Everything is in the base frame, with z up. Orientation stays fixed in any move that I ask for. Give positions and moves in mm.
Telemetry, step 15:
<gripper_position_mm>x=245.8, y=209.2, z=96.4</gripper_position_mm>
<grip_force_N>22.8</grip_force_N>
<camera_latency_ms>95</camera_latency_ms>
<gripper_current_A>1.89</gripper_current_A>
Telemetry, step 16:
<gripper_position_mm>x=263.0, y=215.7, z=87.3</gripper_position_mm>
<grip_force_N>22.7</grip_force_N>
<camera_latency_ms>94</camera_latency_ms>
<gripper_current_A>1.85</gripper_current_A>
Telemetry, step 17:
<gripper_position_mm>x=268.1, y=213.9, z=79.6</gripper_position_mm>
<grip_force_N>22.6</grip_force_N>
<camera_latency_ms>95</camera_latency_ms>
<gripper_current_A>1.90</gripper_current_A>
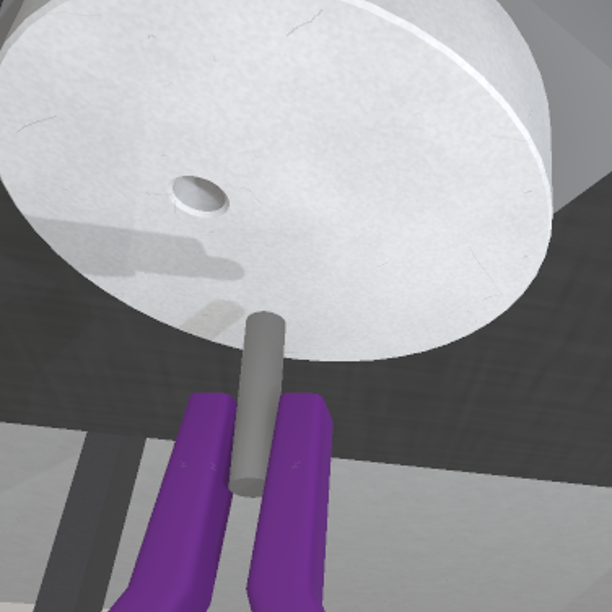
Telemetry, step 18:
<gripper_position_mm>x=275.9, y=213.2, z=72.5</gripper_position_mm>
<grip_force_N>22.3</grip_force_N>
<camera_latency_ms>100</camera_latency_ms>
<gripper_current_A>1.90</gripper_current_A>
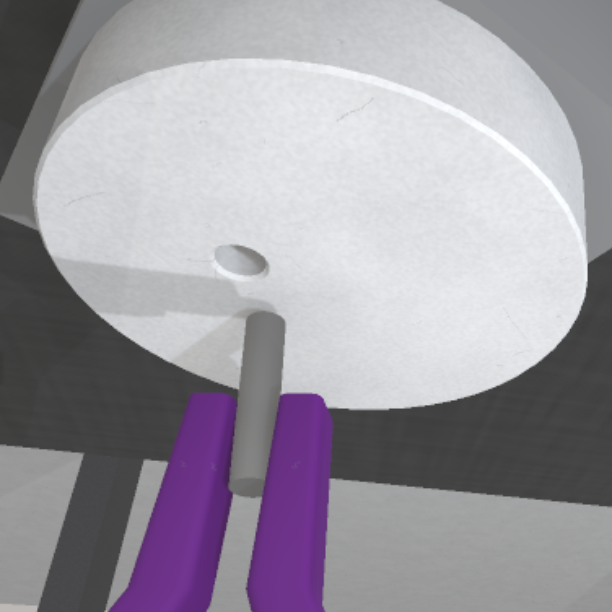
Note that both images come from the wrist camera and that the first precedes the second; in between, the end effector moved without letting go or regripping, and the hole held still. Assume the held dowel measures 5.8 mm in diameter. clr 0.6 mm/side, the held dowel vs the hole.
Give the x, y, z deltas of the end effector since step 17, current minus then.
x=7.8, y=-0.7, z=-7.1
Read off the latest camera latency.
100 ms
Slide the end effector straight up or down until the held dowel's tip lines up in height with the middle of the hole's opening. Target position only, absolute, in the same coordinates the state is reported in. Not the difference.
x=275.9, y=213.2, z=70.2
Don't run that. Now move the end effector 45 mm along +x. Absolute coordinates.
x=320.9, y=213.2, z=72.5
